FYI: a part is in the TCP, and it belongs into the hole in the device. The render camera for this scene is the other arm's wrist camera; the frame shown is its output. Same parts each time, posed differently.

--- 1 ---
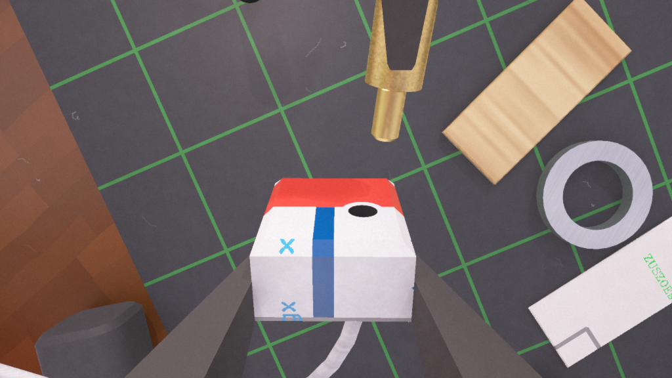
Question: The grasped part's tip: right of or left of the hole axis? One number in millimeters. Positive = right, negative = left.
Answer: +3.8
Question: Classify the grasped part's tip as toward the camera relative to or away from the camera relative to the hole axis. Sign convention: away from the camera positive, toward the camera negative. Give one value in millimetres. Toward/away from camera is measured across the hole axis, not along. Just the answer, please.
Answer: +5.9
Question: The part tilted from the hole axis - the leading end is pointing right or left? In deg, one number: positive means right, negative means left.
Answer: -7
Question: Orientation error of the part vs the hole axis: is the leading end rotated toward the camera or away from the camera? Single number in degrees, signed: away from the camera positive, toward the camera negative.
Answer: +3
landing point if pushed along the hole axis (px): [381, 200]
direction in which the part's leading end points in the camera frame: [-0.11, 0.90, 0.43]
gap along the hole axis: 13.6 mm

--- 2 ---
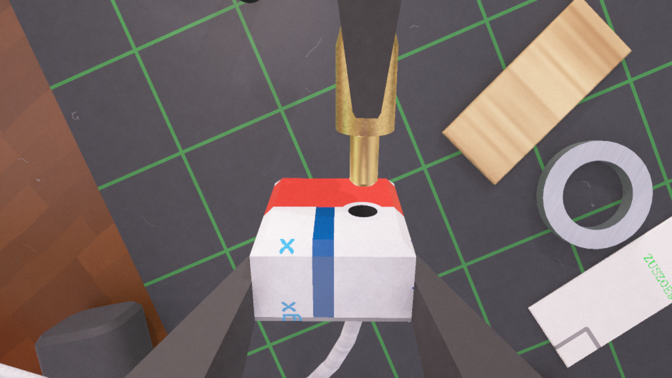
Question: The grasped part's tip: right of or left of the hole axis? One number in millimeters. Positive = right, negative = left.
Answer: 0.0
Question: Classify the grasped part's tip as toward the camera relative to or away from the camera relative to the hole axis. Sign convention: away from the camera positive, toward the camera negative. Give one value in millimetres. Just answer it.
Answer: 0.0
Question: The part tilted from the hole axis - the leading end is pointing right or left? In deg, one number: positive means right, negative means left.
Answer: 0
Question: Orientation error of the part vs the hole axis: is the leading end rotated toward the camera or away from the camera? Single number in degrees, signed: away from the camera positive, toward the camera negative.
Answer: 0
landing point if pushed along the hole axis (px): [362, 211]
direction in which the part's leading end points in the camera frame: [0.00, 0.93, 0.37]
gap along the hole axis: 6.1 mm

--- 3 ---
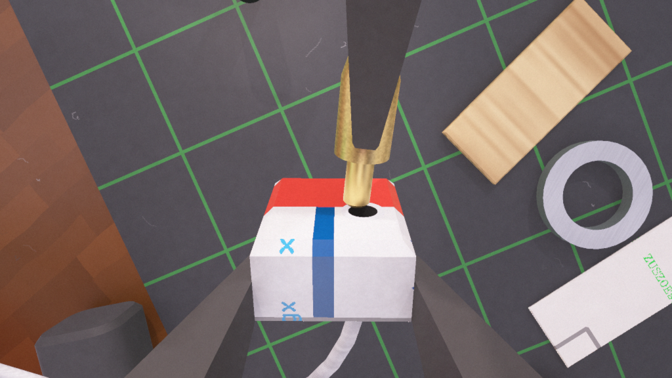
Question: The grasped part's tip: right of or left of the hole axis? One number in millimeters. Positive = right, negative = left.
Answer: -1.4
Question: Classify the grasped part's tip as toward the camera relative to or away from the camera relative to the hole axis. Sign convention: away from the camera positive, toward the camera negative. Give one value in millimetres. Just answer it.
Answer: +2.8
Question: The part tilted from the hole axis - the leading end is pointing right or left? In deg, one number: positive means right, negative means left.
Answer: -5
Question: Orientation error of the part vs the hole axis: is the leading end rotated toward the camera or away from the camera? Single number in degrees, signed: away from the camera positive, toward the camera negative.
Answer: +2
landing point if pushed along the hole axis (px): [355, 205]
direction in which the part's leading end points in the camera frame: [-0.09, 0.91, 0.41]
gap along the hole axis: 0.3 mm

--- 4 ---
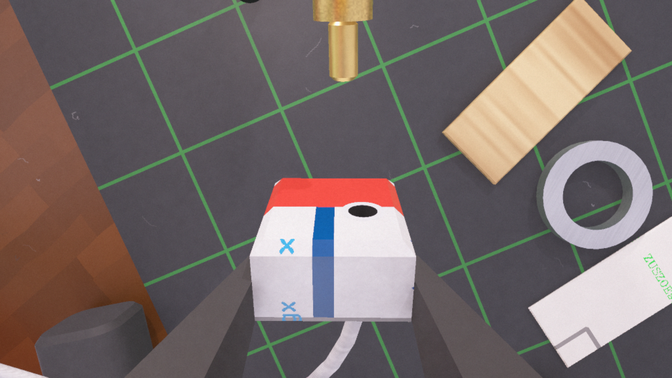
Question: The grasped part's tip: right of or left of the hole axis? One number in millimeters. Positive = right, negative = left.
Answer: -4.2
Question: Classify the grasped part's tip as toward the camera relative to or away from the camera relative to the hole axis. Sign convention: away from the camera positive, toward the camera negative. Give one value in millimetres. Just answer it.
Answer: +6.3
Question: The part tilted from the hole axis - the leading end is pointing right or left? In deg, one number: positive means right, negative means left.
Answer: +1
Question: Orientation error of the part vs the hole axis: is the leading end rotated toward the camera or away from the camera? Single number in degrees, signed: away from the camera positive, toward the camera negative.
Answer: +2
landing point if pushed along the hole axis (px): [342, 198]
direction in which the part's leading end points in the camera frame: [0.02, 0.91, 0.41]
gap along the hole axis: 25.2 mm

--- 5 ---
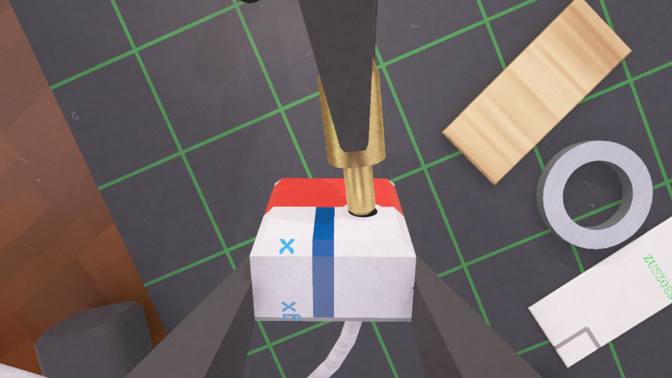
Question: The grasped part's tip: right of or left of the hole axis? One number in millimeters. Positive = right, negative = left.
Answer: -0.1
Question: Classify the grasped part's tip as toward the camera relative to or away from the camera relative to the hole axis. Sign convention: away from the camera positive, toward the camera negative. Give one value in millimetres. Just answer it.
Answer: -1.6
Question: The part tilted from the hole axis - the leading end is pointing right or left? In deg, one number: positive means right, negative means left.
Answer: +7
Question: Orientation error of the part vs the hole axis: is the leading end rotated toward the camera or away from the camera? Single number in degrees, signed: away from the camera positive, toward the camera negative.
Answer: 0
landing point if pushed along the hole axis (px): [362, 214]
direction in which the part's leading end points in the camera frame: [0.12, 0.92, 0.36]
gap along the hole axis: 0.8 mm

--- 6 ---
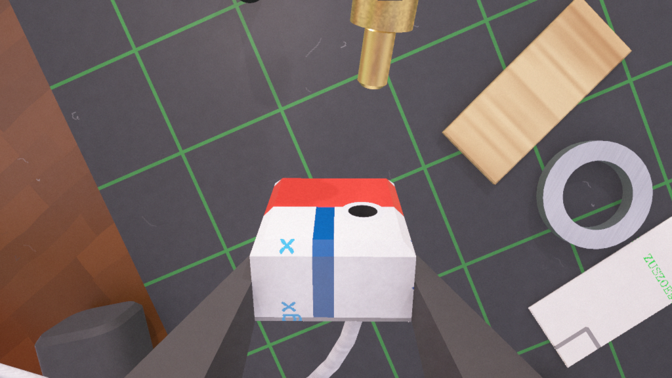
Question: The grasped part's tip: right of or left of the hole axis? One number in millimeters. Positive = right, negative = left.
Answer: +1.0
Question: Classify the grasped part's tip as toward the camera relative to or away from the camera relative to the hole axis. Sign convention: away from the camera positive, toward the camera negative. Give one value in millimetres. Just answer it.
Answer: +2.1
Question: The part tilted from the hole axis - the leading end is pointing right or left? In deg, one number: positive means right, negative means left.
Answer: -7
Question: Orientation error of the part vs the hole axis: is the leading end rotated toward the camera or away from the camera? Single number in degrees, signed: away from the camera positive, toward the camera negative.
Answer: +8
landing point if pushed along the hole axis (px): [367, 207]
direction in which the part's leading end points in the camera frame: [-0.11, 0.85, 0.51]
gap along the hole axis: 24.7 mm

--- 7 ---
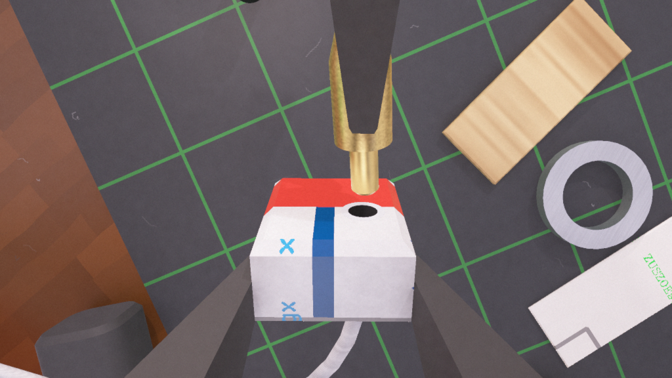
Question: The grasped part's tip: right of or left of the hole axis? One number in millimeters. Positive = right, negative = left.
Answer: +0.4
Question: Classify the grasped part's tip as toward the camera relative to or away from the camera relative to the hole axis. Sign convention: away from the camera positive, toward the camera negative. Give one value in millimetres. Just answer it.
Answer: +1.2
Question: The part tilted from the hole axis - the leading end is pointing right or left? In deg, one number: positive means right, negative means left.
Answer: +3
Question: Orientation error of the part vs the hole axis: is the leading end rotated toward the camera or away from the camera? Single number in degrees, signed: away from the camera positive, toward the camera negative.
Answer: +7
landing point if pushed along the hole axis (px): [364, 208]
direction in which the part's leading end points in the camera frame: [0.07, 0.88, 0.48]
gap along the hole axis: 3.9 mm
